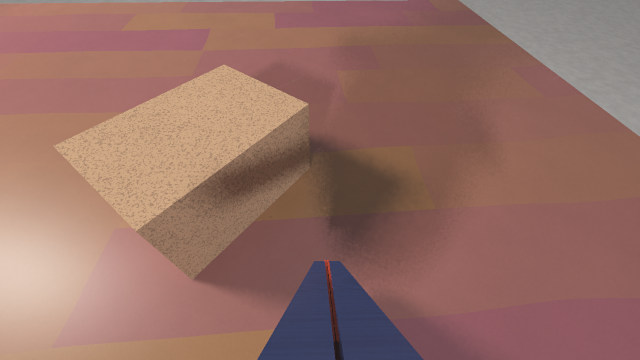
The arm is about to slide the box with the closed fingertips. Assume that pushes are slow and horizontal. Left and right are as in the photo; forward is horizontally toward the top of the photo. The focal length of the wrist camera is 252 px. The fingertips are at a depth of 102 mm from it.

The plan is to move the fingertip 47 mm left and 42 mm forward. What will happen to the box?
It slides along with almost no turn.

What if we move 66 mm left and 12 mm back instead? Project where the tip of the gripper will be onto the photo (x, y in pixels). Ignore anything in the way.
(149, 299)

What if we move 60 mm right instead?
(474, 269)
